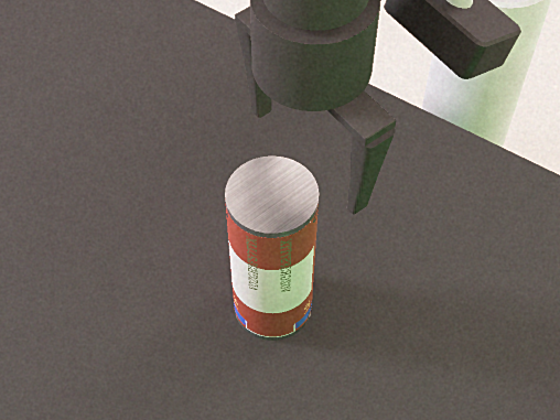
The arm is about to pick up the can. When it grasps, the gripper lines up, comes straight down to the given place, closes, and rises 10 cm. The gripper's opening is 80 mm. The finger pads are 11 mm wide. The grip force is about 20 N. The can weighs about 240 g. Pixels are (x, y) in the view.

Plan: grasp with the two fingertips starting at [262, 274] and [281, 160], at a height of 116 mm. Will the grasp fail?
No
